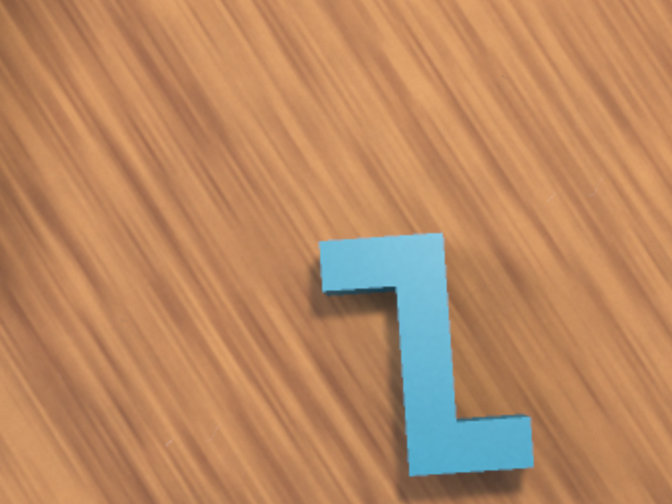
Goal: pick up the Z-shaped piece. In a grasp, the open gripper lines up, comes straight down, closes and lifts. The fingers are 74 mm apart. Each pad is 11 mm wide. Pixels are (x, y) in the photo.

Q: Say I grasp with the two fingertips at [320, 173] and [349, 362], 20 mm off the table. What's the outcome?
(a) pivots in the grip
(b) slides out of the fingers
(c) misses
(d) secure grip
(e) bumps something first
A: d
